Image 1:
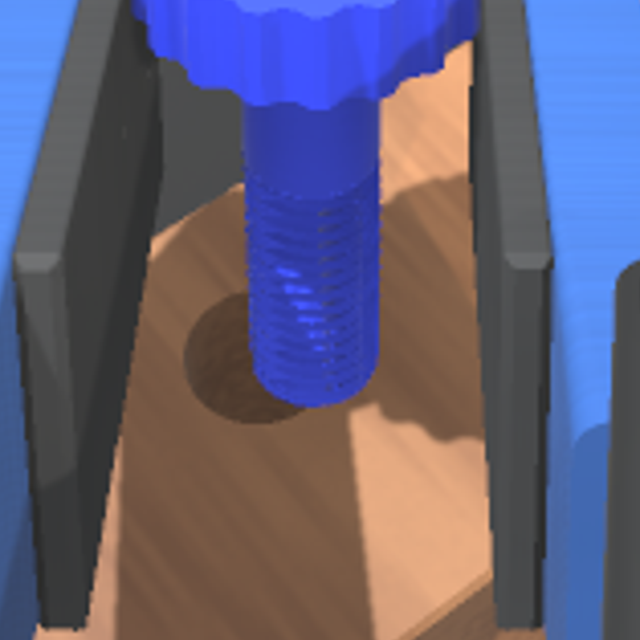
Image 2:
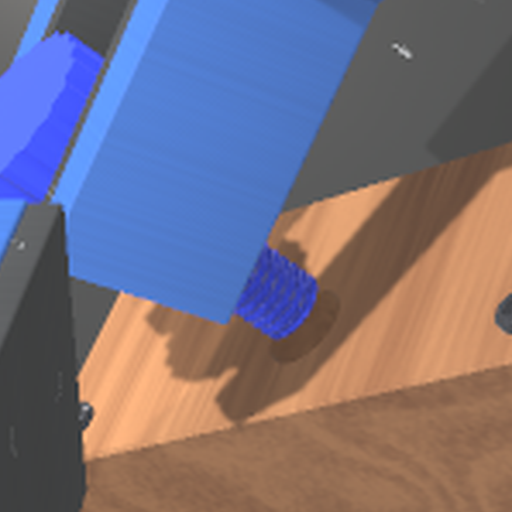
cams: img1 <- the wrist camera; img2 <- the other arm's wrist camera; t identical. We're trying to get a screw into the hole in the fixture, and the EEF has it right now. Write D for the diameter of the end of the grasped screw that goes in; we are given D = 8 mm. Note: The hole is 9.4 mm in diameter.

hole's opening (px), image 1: (259, 355)
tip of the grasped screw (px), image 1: (314, 357)
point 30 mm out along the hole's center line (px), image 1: (235, 50)
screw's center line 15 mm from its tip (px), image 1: (312, 189)
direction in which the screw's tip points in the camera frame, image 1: [-0.01, 0.80, 0.60]
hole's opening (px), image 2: (304, 326)
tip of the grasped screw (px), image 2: (293, 308)
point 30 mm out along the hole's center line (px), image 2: (107, 143)
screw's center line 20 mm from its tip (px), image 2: (148, 208)
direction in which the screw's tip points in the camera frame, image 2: [0.69, 0.55, 0.46]
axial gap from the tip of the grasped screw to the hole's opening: 0.0006 m
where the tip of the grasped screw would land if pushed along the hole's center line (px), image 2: (297, 311)
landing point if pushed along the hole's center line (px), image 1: (315, 362)
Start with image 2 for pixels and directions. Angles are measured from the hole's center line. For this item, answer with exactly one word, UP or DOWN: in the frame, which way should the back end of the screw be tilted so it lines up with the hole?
UP
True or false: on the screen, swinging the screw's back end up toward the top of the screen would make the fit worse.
False
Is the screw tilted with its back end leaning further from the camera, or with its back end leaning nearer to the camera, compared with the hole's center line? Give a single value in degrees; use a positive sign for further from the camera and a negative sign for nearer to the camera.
+1
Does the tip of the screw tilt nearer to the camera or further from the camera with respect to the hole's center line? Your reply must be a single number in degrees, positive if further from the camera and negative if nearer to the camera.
-1
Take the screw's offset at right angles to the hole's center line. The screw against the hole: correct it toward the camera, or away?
toward the camera
